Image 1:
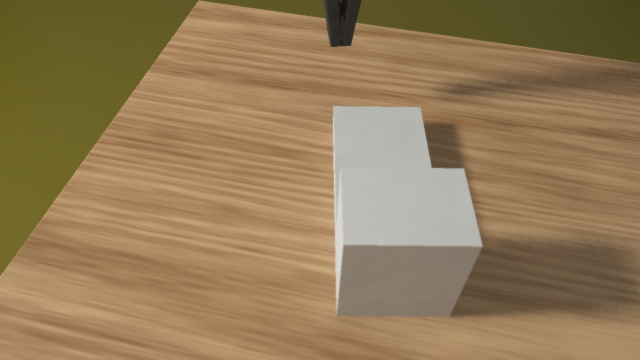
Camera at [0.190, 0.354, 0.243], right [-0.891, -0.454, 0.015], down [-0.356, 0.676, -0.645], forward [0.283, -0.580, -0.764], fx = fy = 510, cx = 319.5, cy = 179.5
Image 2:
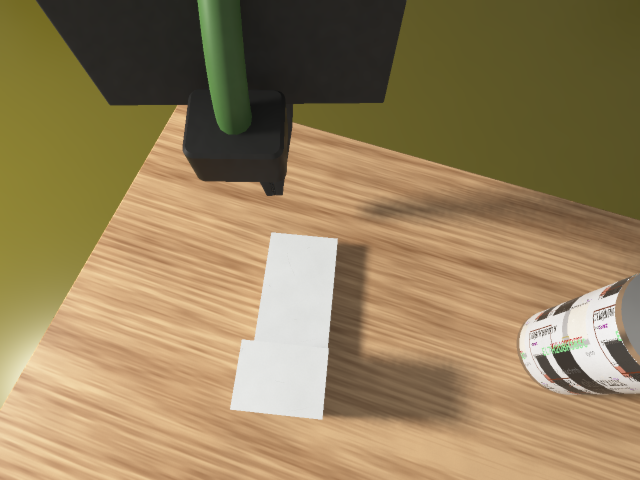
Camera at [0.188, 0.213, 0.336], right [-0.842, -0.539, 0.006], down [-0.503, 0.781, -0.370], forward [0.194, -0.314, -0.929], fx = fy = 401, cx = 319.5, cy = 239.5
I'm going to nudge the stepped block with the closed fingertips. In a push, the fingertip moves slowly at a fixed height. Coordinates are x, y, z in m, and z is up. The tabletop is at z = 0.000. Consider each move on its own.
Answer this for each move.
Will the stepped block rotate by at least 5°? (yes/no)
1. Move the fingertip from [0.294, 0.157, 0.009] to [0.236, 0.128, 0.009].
yes
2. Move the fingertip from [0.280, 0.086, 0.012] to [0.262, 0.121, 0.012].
no
